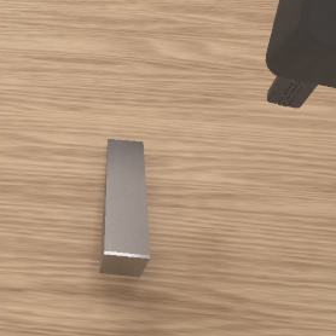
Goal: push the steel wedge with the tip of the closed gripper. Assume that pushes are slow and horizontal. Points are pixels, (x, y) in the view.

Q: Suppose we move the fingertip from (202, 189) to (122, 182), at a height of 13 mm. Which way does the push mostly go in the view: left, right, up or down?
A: left

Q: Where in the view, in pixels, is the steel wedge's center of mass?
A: (124, 215)

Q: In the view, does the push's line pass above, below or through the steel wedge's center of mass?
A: Above it

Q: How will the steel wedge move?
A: It slides, and turns counterclockwise by about 25° (seen from above).
